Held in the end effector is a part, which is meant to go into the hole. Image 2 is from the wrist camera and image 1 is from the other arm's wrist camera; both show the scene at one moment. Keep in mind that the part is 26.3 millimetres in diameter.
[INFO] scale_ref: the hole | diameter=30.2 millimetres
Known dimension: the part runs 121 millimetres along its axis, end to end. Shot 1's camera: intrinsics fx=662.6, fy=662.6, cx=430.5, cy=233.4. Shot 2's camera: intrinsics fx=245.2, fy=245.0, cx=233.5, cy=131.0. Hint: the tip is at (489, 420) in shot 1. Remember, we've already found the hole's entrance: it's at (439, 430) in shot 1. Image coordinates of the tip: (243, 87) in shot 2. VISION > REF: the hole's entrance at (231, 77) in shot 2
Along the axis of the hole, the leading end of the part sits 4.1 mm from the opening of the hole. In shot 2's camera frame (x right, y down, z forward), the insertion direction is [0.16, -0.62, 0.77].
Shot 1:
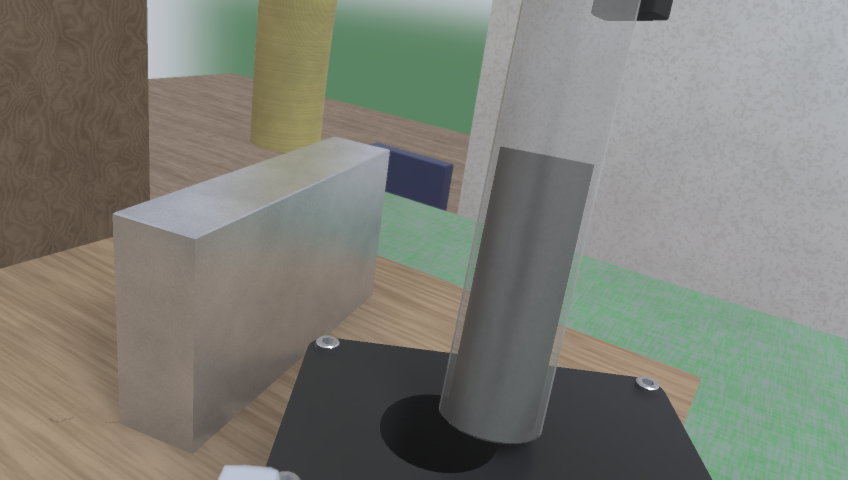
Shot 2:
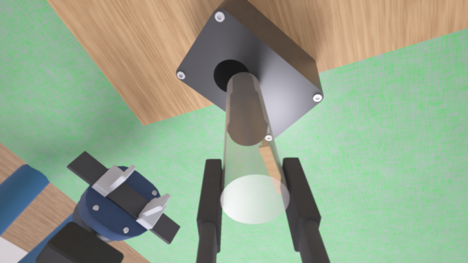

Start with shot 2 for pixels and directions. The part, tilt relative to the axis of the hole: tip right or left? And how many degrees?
7 degrees left
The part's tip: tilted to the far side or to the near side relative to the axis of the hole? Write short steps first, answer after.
Tip at (243, 87)
50 mm back along its center line: (246, 116)
If it were straight, that would be at (233, 124)
The difference has a component of 11.4 px to the near side
At about 1.25 px/mm, that's 11.4 / 1.25 = 9.1 mm
Its rear end leans asin(9.1 / 50) = 10° that way, so its tip points to the far side
So: Far side
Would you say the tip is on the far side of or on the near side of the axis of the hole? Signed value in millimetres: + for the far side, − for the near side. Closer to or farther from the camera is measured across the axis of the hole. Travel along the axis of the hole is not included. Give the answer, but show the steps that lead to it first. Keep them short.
Shot 2: tip at (243, 87), hole at (231, 77)
Shot 1: tip at (489, 420), hole at (439, 430)
Let g be the gap along the axis, d the offset away from shot 2's camera, and s the offset to the right in shot 2
s ≈ 11.7 mm
In shot 2 it looks 4.2 mm out along the axis: 0.47 g + 0.88 d - 0.05 s = 4.2
In shot 1 it looks 4.7 mm out along the axis: 0.79 g - 0.54 d + 0.28 s = 4.7
Solving: g = 4.0 mm, d = 3.3 mm
So: +3.3
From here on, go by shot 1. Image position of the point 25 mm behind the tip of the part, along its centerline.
(509, 326)
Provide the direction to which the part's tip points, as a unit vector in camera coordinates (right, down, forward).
[-0.19, 0.97, 0.15]
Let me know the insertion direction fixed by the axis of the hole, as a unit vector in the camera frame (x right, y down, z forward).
[-0.14, 0.92, 0.36]
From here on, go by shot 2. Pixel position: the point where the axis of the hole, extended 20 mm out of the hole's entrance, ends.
(227, 89)
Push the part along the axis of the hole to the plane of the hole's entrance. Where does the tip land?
(244, 85)
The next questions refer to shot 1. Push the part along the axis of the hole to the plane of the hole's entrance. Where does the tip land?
(486, 433)
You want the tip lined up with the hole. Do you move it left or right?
Left
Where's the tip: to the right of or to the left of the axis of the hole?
Right
